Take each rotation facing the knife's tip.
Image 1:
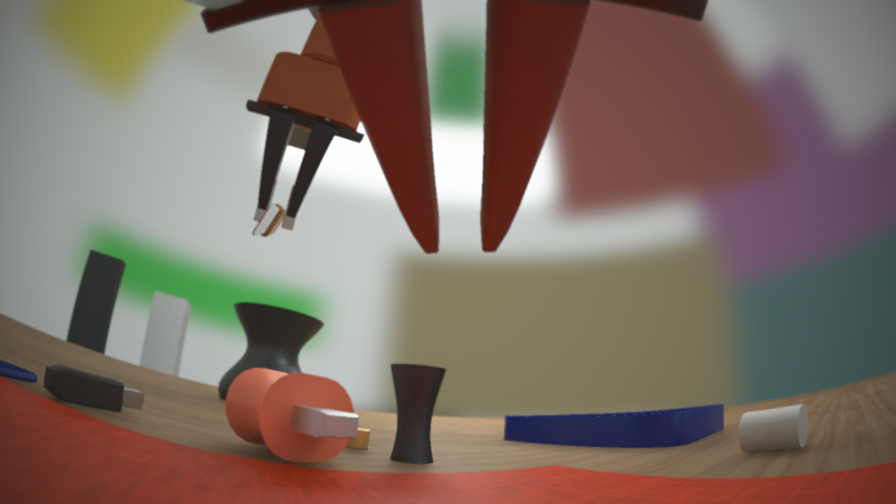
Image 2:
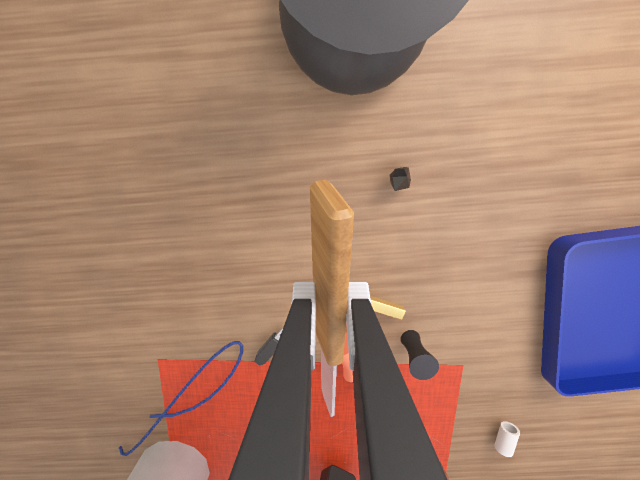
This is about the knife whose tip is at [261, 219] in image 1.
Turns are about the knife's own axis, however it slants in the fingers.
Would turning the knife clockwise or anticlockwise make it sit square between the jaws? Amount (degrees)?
20° anticlockwise
